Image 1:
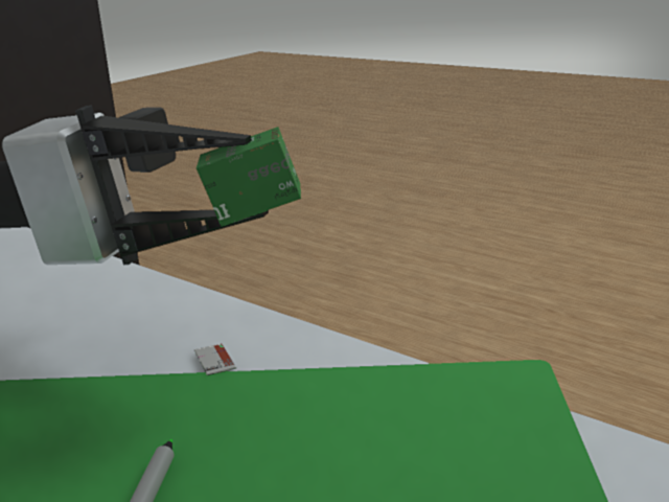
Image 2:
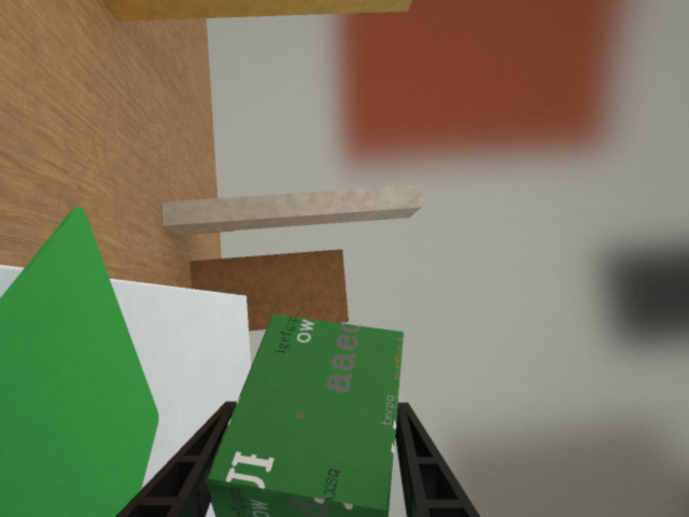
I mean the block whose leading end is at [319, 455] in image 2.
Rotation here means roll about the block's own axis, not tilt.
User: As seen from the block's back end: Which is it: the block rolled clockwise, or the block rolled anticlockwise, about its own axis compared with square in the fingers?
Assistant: clockwise
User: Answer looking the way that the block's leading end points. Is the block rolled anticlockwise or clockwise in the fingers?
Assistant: clockwise
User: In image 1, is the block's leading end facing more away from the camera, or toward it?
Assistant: toward
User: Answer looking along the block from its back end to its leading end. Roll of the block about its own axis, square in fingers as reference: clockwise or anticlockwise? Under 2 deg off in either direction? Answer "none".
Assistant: clockwise
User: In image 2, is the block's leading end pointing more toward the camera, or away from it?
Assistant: away
